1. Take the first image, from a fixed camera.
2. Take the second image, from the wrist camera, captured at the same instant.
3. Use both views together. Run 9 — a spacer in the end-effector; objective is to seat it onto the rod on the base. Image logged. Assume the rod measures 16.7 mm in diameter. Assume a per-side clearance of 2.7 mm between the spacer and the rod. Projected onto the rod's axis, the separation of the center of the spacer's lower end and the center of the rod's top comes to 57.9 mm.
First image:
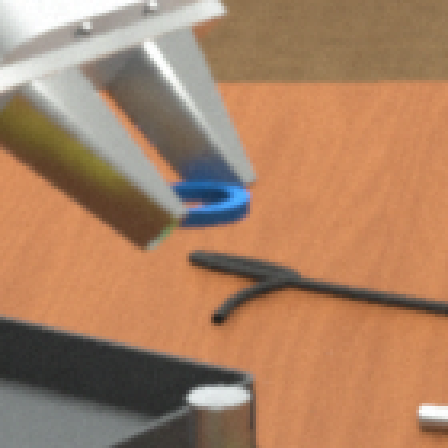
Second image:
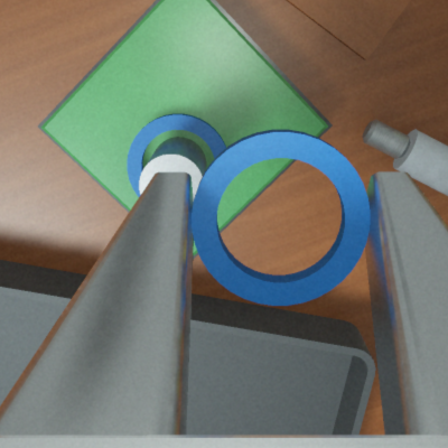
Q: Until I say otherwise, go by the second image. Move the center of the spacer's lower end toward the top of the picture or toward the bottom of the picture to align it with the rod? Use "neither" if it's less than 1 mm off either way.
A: Down
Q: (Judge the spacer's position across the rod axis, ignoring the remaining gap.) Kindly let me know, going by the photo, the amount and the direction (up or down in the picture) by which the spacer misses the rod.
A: Up, 6 mm
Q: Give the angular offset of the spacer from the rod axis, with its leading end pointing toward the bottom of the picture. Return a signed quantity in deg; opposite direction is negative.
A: 0
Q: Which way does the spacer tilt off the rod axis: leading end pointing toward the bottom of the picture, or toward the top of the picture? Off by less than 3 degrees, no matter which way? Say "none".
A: none
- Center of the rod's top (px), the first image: x=218, y=396
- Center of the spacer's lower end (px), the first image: x=189, y=213
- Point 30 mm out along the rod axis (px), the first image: x=214, y=290
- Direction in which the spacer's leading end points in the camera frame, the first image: [0.03, 0.94, 0.33]
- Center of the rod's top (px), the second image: x=171, y=186
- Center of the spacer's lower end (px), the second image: x=279, y=215
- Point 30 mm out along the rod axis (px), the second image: x=162, y=213
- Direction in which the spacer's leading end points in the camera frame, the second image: [0.00, -0.27, 0.96]
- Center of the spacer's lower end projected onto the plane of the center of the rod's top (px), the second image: x=261, y=162
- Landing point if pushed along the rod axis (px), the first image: x=198, y=427
